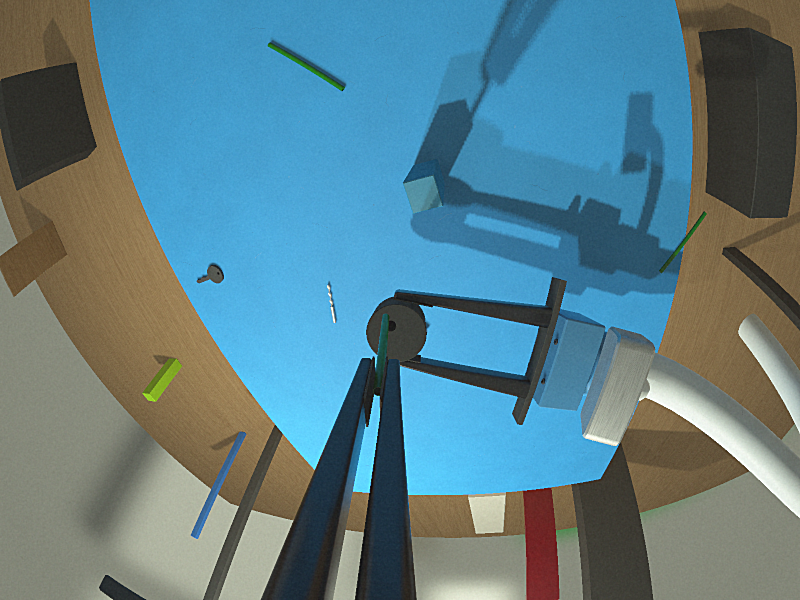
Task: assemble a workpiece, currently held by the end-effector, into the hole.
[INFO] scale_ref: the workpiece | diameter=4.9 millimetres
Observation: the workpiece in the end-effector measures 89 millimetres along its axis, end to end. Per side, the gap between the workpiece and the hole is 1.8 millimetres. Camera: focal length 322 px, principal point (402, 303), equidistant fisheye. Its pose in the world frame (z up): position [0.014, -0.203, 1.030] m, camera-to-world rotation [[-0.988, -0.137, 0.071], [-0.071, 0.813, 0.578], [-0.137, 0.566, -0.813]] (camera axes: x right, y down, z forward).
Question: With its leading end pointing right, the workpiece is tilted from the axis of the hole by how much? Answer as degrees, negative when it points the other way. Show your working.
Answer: Leading end at (385, 316)
50 mm back along its center line: (382, 350)
If it were straight, that would be at (377, 338)
The difference has a component of 4.8 px right
At about 1.83 px/mm, that's 4.8 / 1.83 = 2.6 mm
Its rear end leans asin(2.6 / 50) = 3° that way, so its leading end points left
=> -3
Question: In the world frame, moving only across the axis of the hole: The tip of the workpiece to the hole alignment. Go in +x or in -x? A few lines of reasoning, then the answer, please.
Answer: Move right ≈ 2.2 mm, along [-0.99, -0.09, -0.10]
Move down in the image ≈ 9.5 mm, along [-0.12, 0.91, 0.40]
x: 2.2 × -0.99 + 9.5 × -0.12 = -3.3 mm
=> -x
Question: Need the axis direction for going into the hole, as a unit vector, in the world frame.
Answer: [0.05, 0.41, -0.91]
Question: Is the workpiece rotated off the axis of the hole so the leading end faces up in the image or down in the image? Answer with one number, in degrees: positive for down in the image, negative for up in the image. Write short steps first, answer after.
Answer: Leading end at (385, 316)
50 mm back along its center line: (382, 350)
If it were straight, that would be at (377, 338)
The difference has a component of 12.7 px down in the image
At about 1.75 px/mm, that's 12.7 / 1.75 = 7.3 mm
Its rear end leans asin(7.3 / 50) = 8° that way, so its leading end points up in the image
=> -8
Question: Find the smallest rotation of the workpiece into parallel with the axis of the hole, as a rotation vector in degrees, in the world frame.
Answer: [8, 3, 2]
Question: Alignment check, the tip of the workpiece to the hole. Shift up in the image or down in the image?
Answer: down
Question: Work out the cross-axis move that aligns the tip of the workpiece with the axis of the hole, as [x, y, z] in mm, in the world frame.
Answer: [-3.3, 8.4, 3.6]
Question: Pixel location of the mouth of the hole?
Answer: (390, 325)
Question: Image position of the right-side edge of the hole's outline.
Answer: (396, 326)
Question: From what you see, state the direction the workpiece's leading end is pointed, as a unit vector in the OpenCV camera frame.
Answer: [-0.01, -0.33, 0.94]
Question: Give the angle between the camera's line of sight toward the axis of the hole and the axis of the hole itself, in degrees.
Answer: 16 degrees
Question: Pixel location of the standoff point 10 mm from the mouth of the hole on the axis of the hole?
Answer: (389, 329)
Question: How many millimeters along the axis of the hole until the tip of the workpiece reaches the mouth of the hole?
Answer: Hard to tell from this far: roughly 0 to 22 mm. A closer look would help.
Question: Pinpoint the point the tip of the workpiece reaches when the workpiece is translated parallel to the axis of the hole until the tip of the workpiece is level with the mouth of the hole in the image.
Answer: (387, 313)
